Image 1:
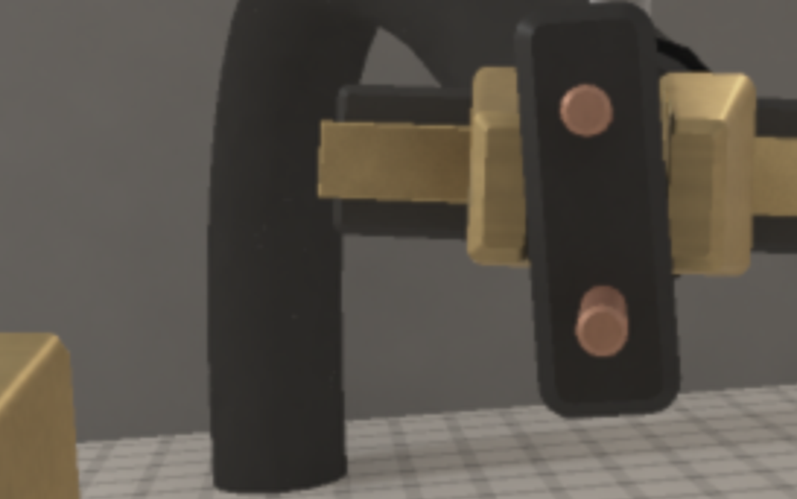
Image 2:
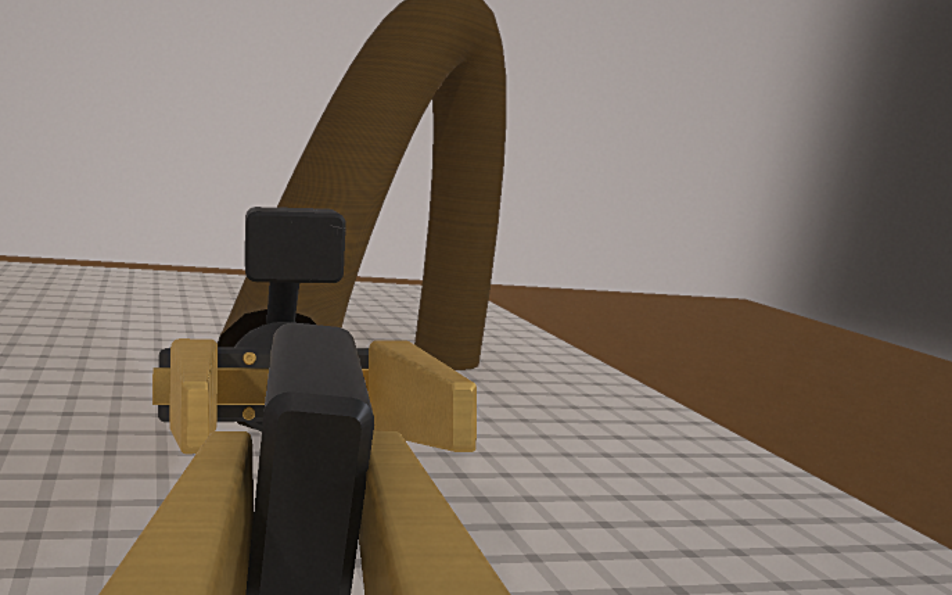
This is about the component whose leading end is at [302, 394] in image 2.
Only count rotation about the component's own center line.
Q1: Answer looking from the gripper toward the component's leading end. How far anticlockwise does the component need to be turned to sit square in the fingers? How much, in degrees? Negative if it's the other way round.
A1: 6
